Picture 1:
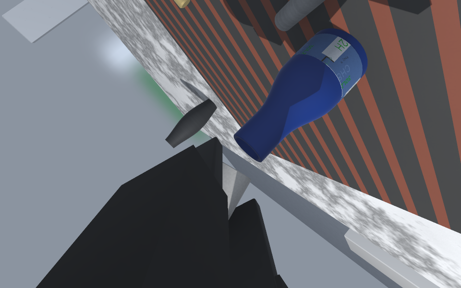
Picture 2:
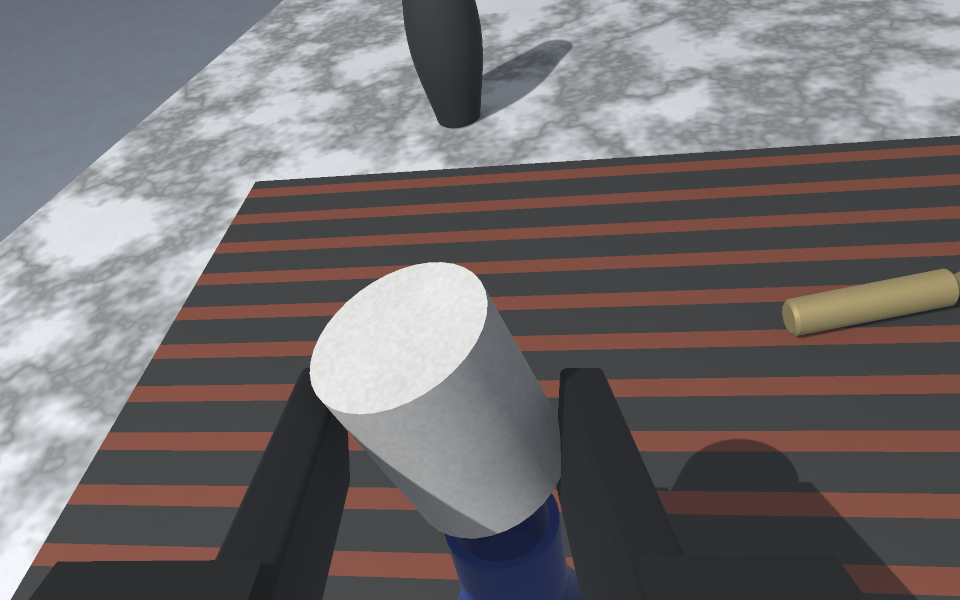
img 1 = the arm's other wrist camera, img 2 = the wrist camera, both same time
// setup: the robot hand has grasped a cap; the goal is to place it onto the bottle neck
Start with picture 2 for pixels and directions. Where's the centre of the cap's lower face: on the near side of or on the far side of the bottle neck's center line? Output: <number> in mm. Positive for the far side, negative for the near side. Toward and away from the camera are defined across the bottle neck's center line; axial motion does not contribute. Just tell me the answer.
+2
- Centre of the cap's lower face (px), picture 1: (228, 166)
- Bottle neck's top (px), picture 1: (247, 148)
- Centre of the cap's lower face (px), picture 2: (488, 462)
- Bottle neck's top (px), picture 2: (500, 517)
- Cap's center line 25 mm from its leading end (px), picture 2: (406, 346)
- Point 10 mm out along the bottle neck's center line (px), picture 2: (491, 476)
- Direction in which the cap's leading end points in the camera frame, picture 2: [0.39, 0.67, 0.63]
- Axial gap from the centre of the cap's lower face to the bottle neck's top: 11 mm
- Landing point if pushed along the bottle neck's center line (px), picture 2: (498, 507)
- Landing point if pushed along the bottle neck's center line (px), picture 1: (245, 148)
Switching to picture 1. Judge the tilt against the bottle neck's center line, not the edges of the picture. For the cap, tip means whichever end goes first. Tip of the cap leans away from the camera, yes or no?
No
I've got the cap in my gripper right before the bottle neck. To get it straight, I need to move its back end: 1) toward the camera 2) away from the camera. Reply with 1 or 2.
1
